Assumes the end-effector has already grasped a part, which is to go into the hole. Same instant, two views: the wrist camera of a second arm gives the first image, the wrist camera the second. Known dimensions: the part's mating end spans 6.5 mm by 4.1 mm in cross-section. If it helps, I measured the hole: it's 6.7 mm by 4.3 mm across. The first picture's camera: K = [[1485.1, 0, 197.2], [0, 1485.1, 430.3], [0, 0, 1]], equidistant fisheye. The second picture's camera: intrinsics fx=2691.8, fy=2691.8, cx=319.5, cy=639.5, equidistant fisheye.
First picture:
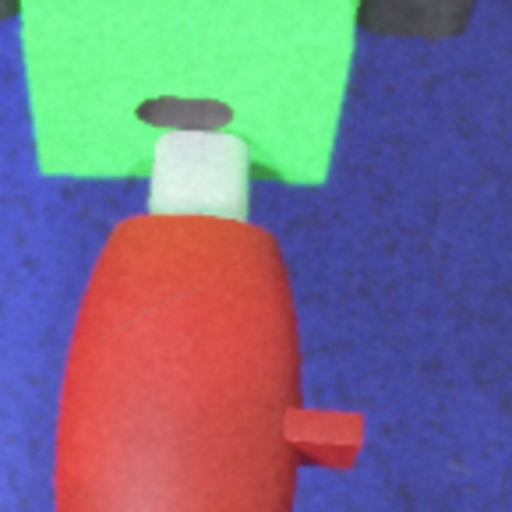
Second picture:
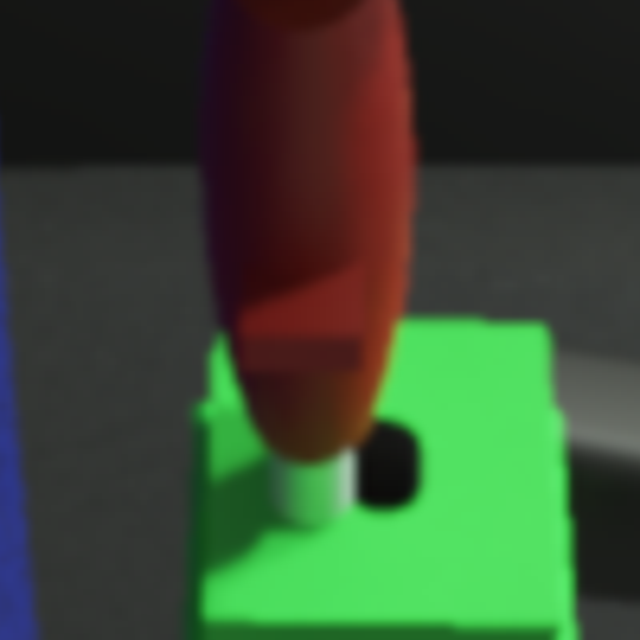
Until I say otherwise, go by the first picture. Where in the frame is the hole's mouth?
(184, 113)
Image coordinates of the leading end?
(203, 145)
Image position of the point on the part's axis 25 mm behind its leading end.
(174, 500)
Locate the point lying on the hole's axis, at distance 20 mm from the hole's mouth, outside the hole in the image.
(175, 396)
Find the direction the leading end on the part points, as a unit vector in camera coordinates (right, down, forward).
[0.08, -0.95, 0.30]
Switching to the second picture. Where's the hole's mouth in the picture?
(382, 465)
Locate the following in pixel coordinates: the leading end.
(312, 480)
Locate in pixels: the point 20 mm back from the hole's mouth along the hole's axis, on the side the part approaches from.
(397, 186)
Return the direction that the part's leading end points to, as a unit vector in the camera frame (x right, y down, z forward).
[0.01, 0.63, 0.78]
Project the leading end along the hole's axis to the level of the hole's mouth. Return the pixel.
(312, 484)
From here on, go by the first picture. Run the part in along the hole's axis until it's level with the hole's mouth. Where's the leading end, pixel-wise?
(203, 141)
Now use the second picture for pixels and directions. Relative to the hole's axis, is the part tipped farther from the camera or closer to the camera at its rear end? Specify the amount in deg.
farther, 3 degrees
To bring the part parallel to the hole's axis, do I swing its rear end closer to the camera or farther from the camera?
closer
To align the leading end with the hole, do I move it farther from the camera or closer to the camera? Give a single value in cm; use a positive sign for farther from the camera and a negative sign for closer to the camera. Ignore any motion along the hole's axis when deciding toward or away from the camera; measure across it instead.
0.15
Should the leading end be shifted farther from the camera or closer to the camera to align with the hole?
farther
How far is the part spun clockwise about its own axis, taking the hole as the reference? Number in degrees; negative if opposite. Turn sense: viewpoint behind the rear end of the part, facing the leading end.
0
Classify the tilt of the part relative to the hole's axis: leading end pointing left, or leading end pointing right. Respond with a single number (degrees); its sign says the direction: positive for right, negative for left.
2
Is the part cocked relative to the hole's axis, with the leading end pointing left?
no
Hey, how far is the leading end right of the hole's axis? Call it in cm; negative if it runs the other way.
-0.36
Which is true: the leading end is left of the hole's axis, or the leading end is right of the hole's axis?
left
